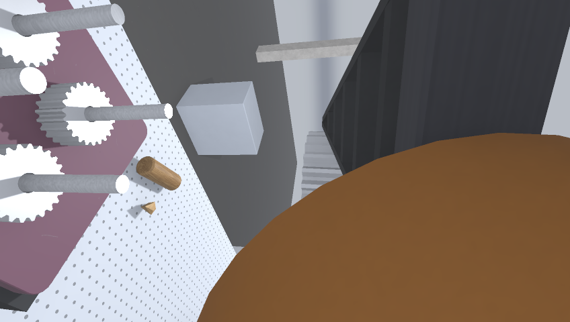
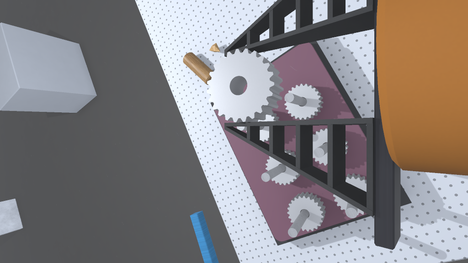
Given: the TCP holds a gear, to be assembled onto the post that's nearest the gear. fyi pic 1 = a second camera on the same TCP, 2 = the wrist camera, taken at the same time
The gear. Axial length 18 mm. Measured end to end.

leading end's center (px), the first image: (308, 179)
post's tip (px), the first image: (122, 184)
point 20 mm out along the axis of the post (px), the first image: (164, 184)
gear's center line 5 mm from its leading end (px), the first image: (321, 180)
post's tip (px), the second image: (289, 97)
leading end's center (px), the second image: (251, 90)
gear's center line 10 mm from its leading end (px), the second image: (244, 87)
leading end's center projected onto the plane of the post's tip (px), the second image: (288, 101)
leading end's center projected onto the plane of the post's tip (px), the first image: (121, 177)
